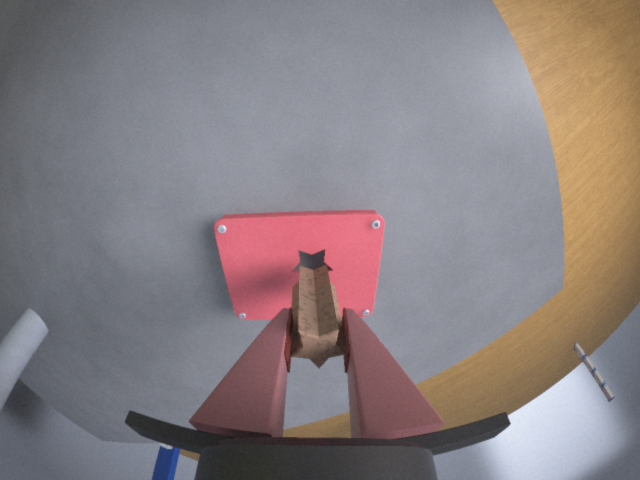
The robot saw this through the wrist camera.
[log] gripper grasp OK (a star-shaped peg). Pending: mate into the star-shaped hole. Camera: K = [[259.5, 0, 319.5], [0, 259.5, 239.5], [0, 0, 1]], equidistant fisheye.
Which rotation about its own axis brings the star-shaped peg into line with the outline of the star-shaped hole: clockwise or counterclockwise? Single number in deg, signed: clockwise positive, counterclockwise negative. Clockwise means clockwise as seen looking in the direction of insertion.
-1

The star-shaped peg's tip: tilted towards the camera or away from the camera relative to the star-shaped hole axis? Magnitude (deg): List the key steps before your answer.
Tip at (313, 280)
50 mm back along its center line: (318, 342)
If it were straight, that would be at (315, 351)
The difference has a component of 8.3 px towards the camera
At about 1.43 px/mm, that's 8.3 / 1.43 = 5.8 mm
Its tail end leans asin(5.8 / 50) = 7° that way, so its tip points away from the camera
Answer: away, 7°

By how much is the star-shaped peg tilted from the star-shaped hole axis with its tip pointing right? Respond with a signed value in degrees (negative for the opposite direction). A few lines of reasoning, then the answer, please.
Tip at (313, 280)
50 mm back along its center line: (318, 342)
If it were straight, that would be at (315, 351)
The difference has a component of 2.8 px right
At about 2.4 px/mm, that's 2.8 / 2.4 = 1.2 mm
Its tail end leans asin(1.2 / 50) = 1° that way, so its tip points left
Answer: -1

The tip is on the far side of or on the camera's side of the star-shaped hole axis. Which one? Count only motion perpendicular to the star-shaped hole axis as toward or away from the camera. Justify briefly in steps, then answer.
Tip at (313, 280), star-shaped hole at (312, 265)
Gap along the axis ≈ 9.0 mm
Pushed straight in, it lands at (313, 271)
Its miss has a component of 6.0 px away from the camera
Scale that way ≈ 1.38 px/mm
Offset = 6.0 / 1.38 = 4.3 mm
Answer: far side

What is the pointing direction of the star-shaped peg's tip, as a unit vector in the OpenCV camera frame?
[-0.06, -0.37, 0.93]

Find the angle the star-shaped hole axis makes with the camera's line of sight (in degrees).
34°

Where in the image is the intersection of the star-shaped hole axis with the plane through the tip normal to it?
(312, 274)
